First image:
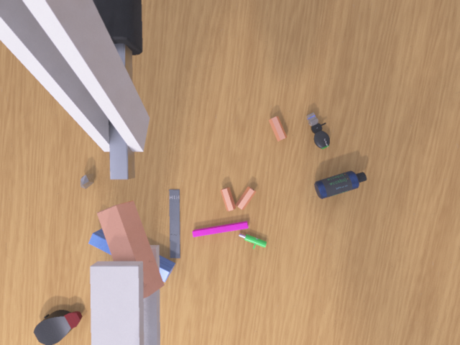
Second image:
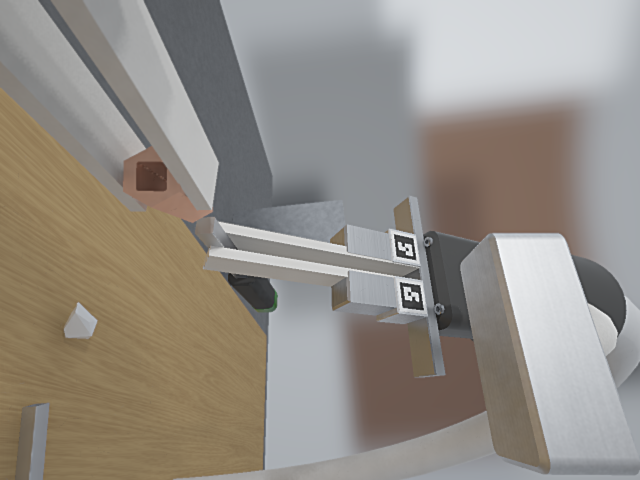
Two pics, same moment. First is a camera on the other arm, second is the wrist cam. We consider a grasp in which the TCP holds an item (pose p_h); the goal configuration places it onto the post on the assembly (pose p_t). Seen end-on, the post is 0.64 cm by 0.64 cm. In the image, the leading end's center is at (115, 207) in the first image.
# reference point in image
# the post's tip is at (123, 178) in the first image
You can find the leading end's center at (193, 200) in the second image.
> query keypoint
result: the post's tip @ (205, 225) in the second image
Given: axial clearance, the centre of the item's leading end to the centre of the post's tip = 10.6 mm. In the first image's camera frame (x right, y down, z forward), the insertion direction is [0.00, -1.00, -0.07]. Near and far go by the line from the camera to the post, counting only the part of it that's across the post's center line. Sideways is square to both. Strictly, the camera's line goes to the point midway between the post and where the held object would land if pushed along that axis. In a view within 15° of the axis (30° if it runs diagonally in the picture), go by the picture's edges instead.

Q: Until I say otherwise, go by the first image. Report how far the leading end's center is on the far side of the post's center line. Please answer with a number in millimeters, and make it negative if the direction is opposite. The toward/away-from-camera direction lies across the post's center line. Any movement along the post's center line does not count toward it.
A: 2

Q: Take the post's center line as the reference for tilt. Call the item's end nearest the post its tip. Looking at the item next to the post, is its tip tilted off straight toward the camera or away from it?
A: Its tip is tilted off away from the camera.

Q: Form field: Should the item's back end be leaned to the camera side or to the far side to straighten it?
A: The back end should be leaned 18° to the far side.
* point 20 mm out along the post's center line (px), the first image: (124, 233)
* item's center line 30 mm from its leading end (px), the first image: (144, 287)
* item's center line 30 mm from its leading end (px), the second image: (155, 178)
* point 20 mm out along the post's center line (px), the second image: (178, 192)
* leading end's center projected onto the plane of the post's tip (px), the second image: (205, 217)
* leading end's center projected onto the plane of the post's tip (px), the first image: (114, 178)

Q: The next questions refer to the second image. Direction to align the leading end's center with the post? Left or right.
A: left

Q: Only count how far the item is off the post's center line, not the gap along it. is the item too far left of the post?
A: no
